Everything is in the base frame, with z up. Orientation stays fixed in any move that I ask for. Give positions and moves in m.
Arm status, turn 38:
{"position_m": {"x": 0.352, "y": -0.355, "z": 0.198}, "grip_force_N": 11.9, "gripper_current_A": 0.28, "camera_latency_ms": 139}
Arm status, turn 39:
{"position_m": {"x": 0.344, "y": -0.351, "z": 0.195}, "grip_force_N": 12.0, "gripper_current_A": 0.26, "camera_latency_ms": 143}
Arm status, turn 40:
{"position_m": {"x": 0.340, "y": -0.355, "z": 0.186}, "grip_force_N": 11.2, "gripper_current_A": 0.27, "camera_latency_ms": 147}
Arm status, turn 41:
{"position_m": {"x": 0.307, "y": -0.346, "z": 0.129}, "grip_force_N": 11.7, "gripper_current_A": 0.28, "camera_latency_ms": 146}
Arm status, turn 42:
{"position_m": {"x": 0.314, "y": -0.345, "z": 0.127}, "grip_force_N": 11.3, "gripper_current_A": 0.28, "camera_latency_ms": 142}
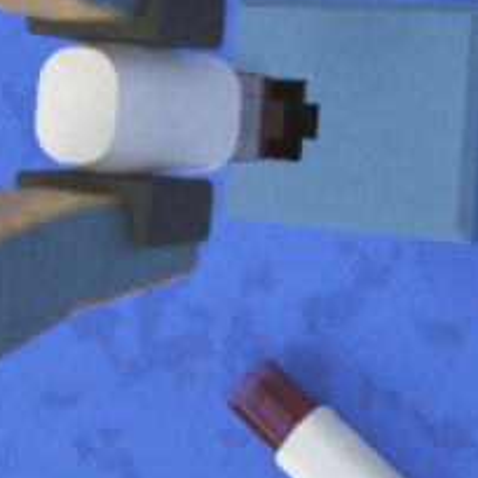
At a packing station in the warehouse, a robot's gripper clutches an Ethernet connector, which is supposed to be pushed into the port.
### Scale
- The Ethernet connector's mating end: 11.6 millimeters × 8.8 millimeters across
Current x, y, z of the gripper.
{"x": 0.314, "y": -0.345, "z": 0.127}
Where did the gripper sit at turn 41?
{"x": 0.307, "y": -0.346, "z": 0.129}
